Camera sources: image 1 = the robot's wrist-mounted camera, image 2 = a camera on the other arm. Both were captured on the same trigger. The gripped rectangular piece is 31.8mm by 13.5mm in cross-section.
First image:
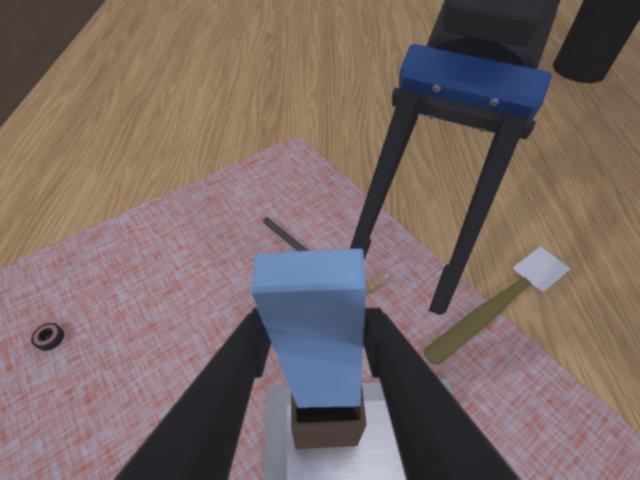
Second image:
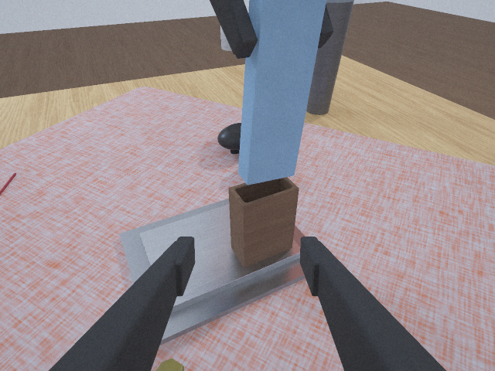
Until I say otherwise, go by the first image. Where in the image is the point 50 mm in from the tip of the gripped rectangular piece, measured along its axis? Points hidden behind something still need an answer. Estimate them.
(322, 356)

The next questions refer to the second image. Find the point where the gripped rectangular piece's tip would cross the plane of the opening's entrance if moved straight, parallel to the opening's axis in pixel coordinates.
(265, 190)

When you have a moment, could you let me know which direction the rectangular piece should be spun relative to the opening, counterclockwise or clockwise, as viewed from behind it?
Counterclockwise

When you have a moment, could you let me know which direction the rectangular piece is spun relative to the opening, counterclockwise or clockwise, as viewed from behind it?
Clockwise

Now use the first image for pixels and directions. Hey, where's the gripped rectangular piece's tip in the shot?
(328, 393)

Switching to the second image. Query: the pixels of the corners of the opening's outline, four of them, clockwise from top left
(234, 188), (280, 174), (293, 186), (245, 202)

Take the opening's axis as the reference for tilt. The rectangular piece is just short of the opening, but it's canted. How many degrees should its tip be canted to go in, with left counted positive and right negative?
-4°

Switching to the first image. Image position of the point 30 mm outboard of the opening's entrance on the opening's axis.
(329, 387)

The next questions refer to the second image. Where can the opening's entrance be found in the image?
(263, 187)

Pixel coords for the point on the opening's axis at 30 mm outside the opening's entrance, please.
(265, 146)

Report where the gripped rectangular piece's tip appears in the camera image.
(266, 175)

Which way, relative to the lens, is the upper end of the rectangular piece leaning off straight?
Away from the lens

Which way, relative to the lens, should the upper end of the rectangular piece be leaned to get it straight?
Toward the lens

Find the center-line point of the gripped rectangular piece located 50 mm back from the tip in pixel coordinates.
(276, 94)

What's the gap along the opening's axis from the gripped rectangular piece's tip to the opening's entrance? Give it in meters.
0.0112 m

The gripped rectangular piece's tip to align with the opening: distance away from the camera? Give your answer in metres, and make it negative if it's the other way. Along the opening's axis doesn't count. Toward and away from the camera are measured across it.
0.0025

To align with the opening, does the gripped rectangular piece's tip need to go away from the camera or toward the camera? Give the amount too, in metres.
Away, 0.0025 m

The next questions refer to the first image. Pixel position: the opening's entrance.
(327, 405)

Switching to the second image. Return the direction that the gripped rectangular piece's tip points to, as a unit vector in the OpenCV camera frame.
[-0.07, 0.82, 0.57]

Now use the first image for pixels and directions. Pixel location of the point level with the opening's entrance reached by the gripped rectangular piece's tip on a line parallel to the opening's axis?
(327, 400)
